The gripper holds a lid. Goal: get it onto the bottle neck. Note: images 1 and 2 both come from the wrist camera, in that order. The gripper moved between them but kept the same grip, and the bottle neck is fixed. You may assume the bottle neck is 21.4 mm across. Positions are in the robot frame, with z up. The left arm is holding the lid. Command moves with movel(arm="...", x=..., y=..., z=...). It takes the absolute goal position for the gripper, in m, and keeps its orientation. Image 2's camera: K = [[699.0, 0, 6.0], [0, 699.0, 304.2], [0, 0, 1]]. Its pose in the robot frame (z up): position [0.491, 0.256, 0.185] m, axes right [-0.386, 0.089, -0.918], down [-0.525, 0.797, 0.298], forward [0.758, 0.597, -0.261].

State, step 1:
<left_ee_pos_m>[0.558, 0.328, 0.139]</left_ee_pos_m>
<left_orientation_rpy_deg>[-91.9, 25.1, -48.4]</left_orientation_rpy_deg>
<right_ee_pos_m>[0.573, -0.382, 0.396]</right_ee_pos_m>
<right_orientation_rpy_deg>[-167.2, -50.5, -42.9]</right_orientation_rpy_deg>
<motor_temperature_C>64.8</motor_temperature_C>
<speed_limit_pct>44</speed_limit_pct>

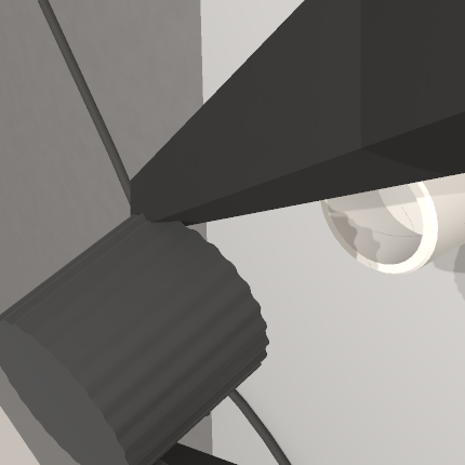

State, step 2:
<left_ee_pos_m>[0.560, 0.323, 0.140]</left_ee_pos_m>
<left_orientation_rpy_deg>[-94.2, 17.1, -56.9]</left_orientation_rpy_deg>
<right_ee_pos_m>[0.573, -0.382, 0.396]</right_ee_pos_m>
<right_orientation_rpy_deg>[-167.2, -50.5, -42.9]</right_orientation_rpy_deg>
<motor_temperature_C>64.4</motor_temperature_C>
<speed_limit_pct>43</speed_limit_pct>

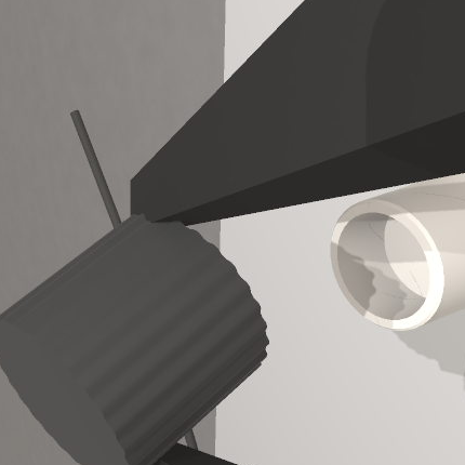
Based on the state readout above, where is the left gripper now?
[0.560, 0.323, 0.140]
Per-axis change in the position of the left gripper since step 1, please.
[0.002, -0.005, 0.001]
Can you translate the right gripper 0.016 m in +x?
movel(arm="right", x=0.589, y=-0.382, z=0.396)
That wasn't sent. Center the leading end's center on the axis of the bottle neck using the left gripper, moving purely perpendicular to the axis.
movel(arm="left", x=0.557, y=0.328, z=0.140)
